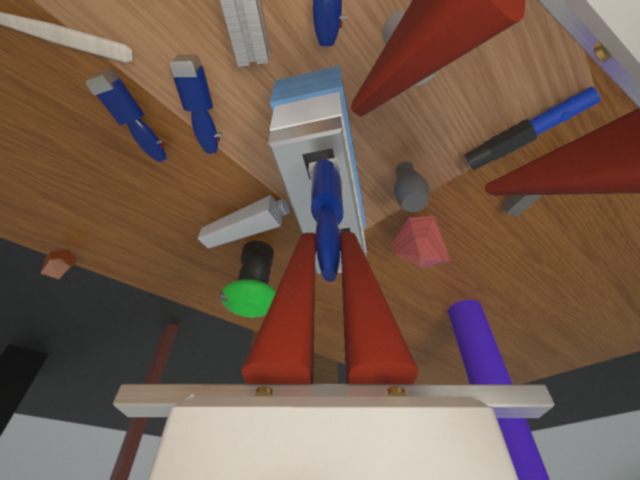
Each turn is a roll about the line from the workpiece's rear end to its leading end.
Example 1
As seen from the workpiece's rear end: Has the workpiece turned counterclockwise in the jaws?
Yes
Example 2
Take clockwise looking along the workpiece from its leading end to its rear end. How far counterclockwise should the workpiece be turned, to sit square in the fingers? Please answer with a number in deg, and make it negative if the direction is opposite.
+11
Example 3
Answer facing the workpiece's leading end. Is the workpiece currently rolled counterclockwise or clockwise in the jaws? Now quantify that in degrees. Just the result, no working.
Clockwise, 11°
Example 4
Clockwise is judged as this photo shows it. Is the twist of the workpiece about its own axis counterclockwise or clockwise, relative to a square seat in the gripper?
Counterclockwise
